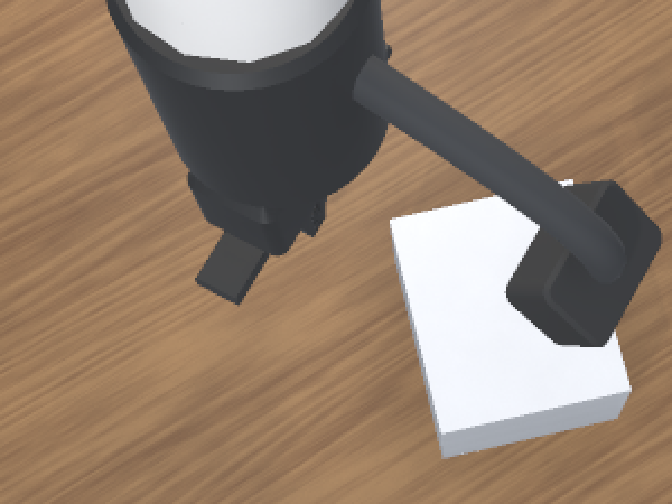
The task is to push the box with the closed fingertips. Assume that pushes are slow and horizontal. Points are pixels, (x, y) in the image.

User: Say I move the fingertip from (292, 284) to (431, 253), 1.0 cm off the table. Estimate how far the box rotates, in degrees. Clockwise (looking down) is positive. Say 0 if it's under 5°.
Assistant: 16
